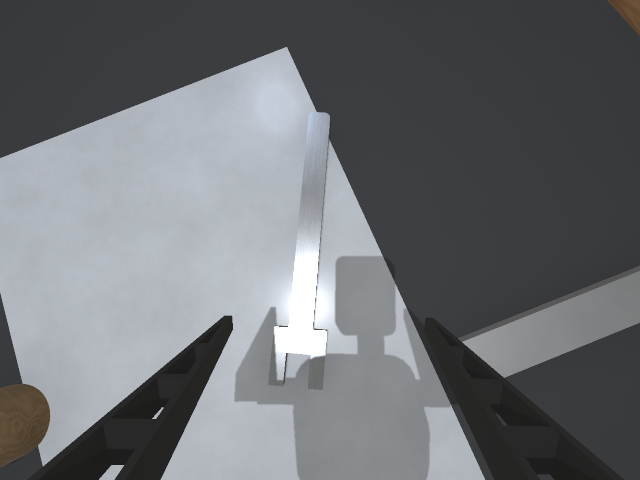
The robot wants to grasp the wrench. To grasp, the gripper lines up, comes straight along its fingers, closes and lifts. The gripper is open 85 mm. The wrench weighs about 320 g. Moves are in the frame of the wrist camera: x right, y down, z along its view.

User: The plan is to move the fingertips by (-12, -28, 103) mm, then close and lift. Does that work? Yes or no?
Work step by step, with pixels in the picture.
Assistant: Open fingertips: (252, 251) and (366, 252)
Their height above the table: 6 mm
Way in: clear.
The fingers overlap it by 6 mm from their tips.
Width at the pads: 17 mm
Once gripped, the pads press on it head-on.
Weight: about 320 g
Center of mass: (307, 254)
The pads can hold that.
Answer: Yes

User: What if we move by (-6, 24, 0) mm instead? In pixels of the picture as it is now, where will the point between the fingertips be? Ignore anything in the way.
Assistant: (315, 377)

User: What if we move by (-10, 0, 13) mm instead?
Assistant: (307, 317)

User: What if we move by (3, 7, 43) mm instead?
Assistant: (331, 317)

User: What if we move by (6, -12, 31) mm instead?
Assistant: (337, 287)

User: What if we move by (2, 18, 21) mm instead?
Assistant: (330, 349)

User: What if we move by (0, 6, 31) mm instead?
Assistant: (326, 319)

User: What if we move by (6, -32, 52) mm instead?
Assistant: (336, 248)
